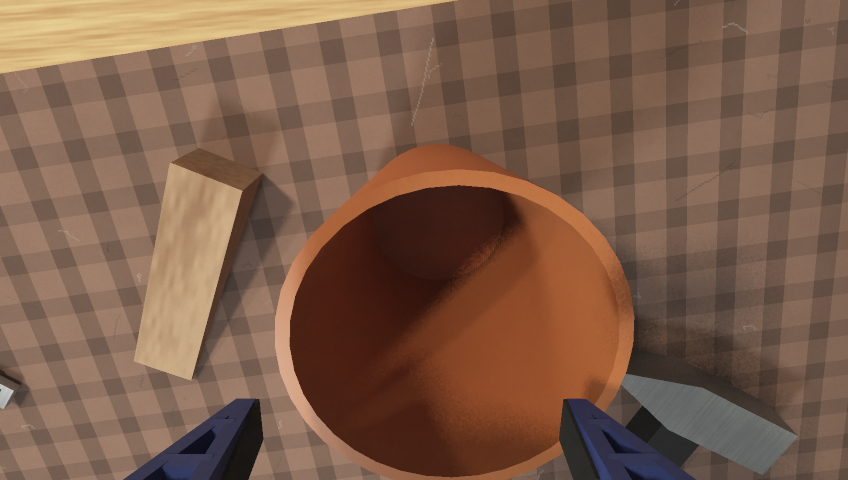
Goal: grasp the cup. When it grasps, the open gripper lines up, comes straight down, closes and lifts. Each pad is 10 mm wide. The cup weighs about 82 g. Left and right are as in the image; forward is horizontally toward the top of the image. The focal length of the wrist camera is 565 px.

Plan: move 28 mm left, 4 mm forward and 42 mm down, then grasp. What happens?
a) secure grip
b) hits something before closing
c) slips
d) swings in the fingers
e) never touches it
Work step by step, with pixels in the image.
Open fingertips: [197, 308] and [424, 309]
Their height above the table: 83 mm
Way in: clear.
The fingers overlap it by 21 mm from their tips.
Width at the pads: 5 mm
Once gripped, the pads press on it head-on.
Weight: about 82 g
Center of mass: [443, 261], 40 mm horizontally from the middle of where it's gripped
The pads can hold that.
Answer: a

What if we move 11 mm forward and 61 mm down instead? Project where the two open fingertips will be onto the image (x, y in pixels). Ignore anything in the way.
[309, 259] and [514, 260]

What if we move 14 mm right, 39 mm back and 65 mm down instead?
[364, 393] and [546, 393]

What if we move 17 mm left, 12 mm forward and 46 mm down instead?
[237, 276] and [463, 277]
